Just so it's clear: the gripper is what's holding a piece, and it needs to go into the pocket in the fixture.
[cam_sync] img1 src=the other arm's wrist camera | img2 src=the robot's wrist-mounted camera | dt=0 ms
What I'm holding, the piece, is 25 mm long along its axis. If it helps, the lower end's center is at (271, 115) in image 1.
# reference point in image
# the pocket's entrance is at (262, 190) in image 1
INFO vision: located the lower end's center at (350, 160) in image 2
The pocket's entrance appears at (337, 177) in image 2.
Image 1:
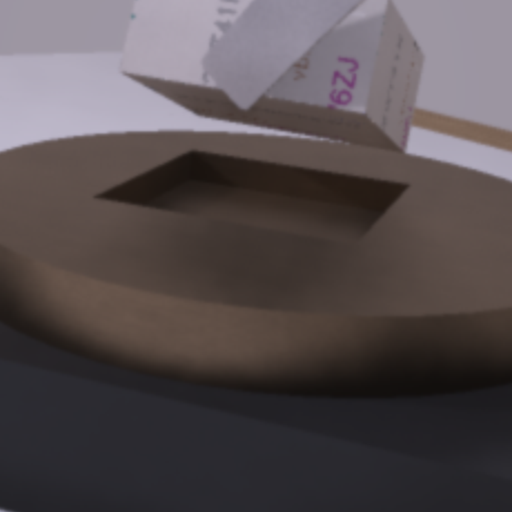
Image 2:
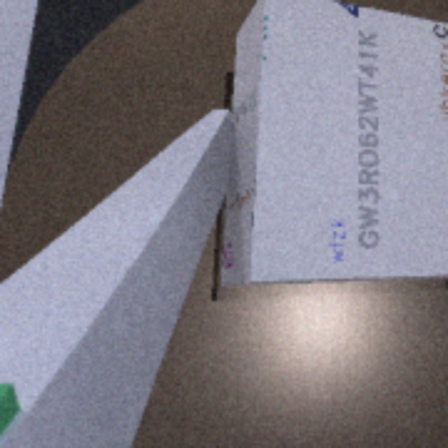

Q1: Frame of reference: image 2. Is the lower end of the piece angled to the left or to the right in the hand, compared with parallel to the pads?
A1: Left
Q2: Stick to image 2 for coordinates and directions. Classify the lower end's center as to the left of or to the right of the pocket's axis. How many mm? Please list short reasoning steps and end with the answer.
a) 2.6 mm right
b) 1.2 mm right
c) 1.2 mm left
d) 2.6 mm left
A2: Lower end at (350, 160), pocket at (337, 177)
Gap along the axis ≈ 17.6 mm
Pushed straight in, it lands at (347, 176)
Its miss has a component of 10.0 px to the right
Scale that way ≈ 3.81 px/mm
Offset = 10.0 / 3.81 = 2.6 mm
So: a
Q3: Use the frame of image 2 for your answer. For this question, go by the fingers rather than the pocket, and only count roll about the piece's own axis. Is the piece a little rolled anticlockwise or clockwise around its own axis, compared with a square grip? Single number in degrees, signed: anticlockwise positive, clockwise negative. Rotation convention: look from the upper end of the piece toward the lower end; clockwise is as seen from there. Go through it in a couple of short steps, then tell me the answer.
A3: Across its lower end, its midline runs from (350, 281) to (350, 52)
Square in the fingers, that would run from (351, 281) to (349, 52)
So it's rolled about 1° clockwise
So: -1
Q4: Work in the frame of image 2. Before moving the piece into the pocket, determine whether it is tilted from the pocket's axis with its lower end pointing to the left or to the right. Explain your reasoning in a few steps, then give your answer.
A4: Lower end at (350, 160)
20 mm back along its center line: (385, 141)
If it were straight, that would be at (355, 137)
The difference has a component of 30.9 px to the right
At about 4.76 px/mm, that's 30.9 / 4.76 = 6.5 mm
Its upper end leans asin(6.5 / 20) = 19° that way, so its lower end points to the left
So: Left
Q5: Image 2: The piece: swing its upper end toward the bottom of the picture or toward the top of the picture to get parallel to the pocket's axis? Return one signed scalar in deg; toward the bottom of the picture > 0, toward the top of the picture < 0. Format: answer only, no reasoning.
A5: -1
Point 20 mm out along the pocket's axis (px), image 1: (269, 106)
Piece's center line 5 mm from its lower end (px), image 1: (275, 94)
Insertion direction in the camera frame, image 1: [-0.08, 0.98, 0.16]
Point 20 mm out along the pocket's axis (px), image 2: (339, 159)
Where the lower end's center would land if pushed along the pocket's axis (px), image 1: (264, 188)
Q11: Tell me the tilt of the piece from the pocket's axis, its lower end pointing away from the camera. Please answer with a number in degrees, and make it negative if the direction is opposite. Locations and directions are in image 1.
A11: -18
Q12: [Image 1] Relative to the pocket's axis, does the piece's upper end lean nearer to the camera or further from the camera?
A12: Further
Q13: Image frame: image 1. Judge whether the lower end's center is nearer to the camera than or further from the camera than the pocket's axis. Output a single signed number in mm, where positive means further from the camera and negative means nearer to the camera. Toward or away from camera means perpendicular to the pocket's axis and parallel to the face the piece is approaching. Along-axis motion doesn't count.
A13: 2.6
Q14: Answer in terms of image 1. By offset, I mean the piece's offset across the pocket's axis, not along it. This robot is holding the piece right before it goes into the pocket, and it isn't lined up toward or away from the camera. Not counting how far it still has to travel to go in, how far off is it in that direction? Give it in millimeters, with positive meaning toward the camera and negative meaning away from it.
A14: -2.6 mm
